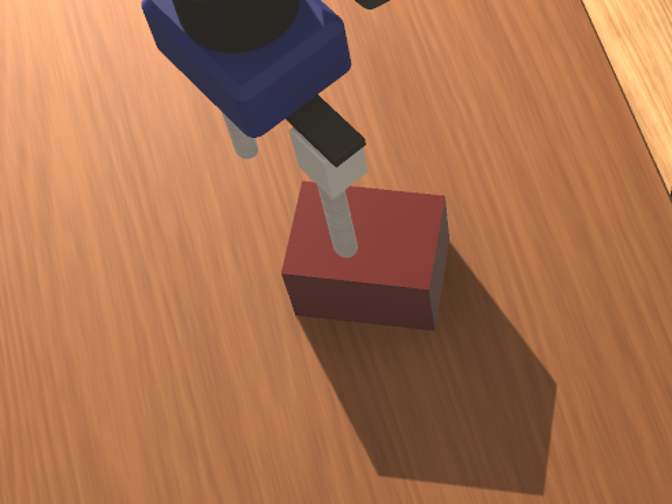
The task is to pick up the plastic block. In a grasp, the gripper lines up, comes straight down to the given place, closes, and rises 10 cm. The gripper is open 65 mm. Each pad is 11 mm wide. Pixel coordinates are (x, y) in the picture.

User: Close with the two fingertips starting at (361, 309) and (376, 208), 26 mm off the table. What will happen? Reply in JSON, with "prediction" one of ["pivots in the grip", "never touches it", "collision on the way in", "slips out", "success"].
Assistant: {"prediction": "success"}
